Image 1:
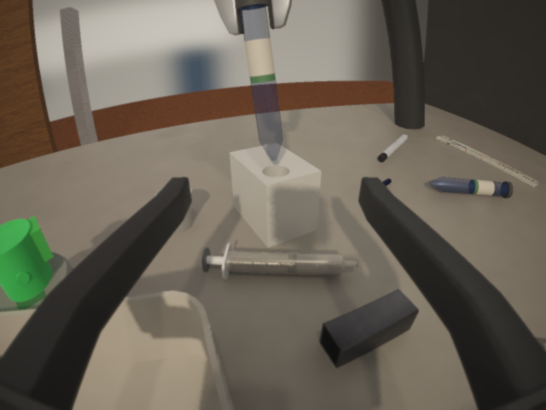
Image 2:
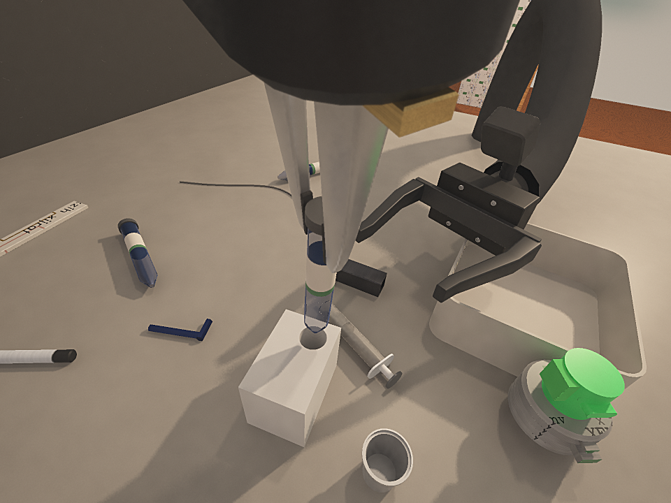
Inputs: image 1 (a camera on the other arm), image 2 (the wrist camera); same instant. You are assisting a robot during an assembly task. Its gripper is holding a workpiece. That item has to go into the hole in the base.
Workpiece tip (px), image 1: (274, 160)
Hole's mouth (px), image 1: (275, 171)
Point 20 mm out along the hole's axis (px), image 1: (275, 145)
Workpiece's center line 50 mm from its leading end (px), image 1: (264, 90)
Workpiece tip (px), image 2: (315, 330)
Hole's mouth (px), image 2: (313, 337)
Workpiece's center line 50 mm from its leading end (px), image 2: (319, 290)
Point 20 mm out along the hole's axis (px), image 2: (313, 320)
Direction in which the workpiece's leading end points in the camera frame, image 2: [-0.09, 0.65, 0.75]
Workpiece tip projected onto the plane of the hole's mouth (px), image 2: (315, 338)
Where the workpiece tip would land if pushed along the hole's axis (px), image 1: (274, 171)

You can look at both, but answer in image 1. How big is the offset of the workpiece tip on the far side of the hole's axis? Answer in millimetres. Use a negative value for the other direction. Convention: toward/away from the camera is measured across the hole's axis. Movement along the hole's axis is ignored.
-1

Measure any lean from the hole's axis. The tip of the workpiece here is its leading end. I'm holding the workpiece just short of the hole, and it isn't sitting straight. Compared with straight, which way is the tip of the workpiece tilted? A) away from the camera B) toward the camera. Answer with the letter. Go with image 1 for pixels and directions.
B

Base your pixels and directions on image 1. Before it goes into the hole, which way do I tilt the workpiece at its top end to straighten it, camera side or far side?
Camera side

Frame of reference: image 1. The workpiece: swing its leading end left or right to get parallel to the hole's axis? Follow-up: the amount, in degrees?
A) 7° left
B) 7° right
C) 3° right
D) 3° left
A

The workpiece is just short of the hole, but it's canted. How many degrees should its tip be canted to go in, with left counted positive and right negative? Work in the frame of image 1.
+7°

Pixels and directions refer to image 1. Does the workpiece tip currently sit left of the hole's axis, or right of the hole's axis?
Left

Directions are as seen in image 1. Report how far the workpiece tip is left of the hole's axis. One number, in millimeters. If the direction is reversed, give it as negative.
1

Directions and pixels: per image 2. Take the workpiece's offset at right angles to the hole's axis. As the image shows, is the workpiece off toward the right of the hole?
Yes

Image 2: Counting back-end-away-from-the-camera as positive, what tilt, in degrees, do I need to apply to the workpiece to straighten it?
8 degrees

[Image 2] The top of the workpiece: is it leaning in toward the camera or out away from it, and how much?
In toward the camera, 8 degrees
